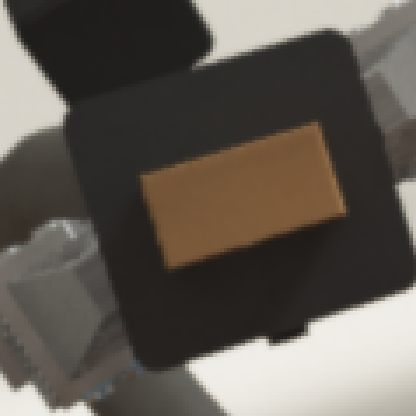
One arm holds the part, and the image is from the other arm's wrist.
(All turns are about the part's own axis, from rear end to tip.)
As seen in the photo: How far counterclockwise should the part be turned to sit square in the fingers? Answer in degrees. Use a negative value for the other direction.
16

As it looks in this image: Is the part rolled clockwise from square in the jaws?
Yes

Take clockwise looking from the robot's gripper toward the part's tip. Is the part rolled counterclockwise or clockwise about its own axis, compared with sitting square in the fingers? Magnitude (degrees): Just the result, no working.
Counterclockwise, 16 degrees

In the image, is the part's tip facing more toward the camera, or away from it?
Toward
